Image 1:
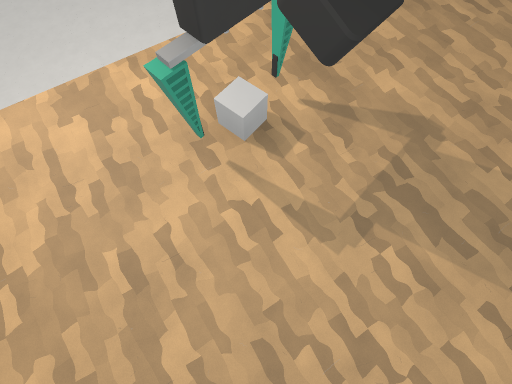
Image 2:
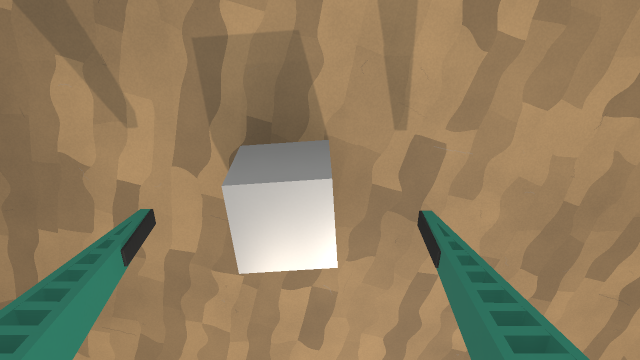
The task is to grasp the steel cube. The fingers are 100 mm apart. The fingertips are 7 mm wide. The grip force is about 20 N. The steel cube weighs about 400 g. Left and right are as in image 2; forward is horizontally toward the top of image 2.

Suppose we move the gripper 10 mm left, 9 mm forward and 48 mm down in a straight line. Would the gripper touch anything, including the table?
Yes.
